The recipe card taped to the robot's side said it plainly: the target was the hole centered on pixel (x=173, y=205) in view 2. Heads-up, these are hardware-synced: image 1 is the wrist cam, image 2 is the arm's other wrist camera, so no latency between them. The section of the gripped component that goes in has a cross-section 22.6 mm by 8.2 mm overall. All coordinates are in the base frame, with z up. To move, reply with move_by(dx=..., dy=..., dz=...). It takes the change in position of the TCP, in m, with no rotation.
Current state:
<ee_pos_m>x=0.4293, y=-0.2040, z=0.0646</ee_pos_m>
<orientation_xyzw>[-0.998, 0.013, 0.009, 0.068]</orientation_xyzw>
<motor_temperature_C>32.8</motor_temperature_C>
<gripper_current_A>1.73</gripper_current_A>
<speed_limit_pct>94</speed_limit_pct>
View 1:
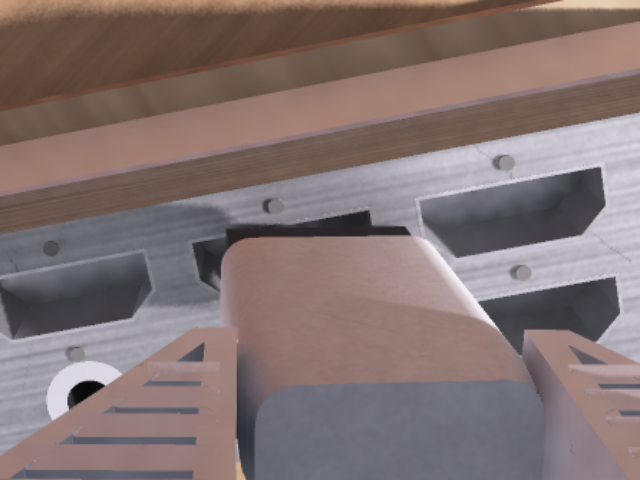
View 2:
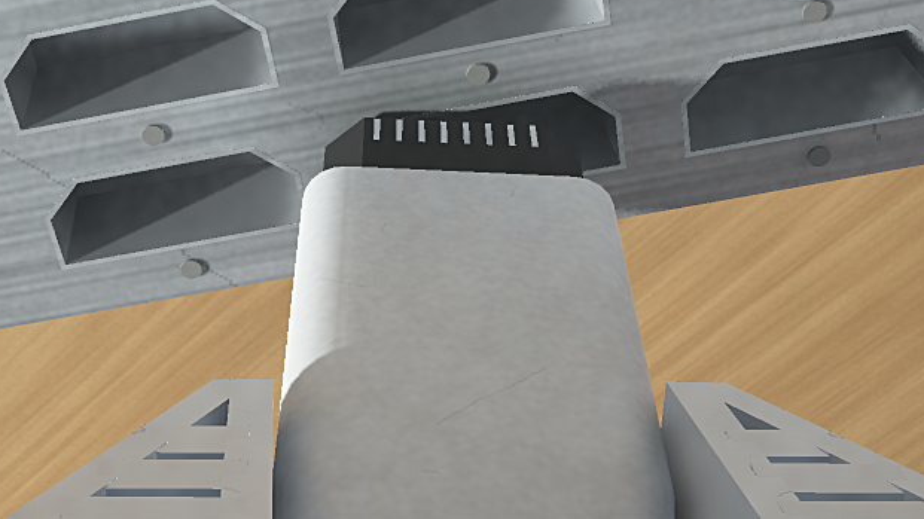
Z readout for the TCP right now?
0.0646 m

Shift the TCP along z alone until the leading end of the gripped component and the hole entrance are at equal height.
move_by(dx=0.0000, dy=0.0000, dz=-0.0013)

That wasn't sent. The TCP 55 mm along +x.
move_by(dx=0.0550, dy=0.0000, dz=0.0000)
